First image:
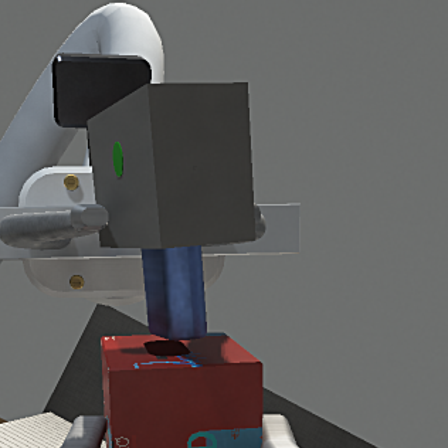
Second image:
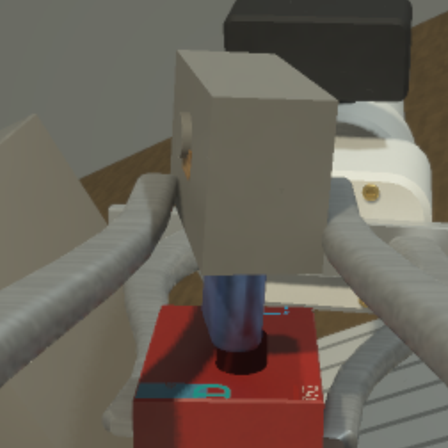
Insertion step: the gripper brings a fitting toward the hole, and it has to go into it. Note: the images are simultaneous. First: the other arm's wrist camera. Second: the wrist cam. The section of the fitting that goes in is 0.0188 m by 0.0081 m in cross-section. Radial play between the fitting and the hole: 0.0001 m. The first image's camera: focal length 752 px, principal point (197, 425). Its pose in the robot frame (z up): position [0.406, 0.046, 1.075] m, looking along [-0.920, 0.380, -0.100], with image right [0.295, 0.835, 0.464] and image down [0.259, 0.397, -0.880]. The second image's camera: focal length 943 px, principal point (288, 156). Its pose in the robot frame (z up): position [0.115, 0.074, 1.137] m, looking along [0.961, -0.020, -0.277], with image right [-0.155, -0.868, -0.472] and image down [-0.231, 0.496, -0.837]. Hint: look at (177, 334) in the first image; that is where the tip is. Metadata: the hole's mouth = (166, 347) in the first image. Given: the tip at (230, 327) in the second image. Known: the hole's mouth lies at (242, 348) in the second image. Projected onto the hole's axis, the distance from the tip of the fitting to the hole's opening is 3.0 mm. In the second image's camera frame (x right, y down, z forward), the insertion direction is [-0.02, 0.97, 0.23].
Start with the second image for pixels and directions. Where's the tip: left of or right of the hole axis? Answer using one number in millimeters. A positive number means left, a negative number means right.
2.0
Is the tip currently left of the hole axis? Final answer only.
yes
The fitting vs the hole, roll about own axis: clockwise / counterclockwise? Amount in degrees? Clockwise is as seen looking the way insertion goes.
13° counterclockwise
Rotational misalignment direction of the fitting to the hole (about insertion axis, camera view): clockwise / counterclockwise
counterclockwise
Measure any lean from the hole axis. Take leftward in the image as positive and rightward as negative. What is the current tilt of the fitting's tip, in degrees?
3°
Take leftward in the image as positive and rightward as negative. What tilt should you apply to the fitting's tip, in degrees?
-3°
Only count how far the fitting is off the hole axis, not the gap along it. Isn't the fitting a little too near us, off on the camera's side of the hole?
No
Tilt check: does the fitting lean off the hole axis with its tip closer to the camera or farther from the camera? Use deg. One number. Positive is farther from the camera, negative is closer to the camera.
1
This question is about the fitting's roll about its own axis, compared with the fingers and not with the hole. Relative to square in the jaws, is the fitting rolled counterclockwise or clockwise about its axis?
counterclockwise
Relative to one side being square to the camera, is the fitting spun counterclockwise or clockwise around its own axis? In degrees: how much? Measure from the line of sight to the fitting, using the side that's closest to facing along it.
12° counterclockwise
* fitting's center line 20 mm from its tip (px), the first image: (169, 232)
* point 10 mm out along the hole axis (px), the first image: (165, 298)
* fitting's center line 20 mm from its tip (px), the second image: (238, 214)
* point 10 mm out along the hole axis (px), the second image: (242, 292)
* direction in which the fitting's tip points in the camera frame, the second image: [-0.08, 0.97, 0.25]
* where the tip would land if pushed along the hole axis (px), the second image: (230, 344)
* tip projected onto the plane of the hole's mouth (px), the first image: (177, 348)
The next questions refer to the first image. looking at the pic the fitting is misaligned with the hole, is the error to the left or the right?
to the right
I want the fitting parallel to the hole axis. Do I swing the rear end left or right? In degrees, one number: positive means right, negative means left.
3
